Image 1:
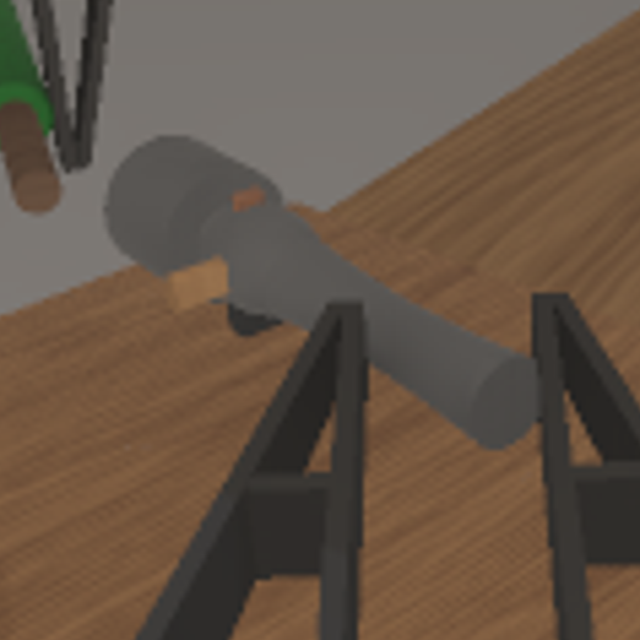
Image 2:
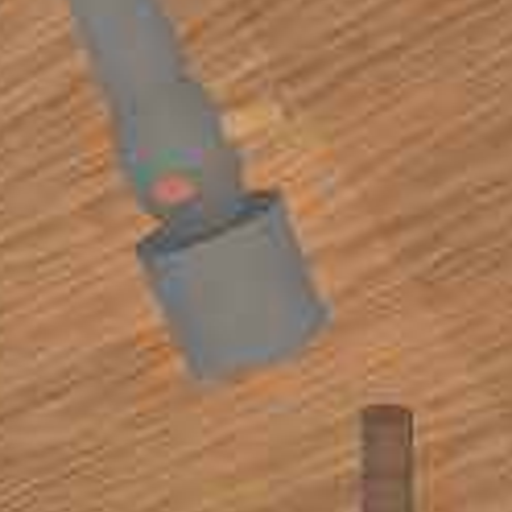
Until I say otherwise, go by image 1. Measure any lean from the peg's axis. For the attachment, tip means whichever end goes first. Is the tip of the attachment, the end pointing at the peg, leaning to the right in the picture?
No
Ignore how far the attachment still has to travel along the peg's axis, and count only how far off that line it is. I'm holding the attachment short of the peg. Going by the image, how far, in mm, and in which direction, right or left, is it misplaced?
14.5 mm, right
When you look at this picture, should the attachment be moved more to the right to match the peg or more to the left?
left
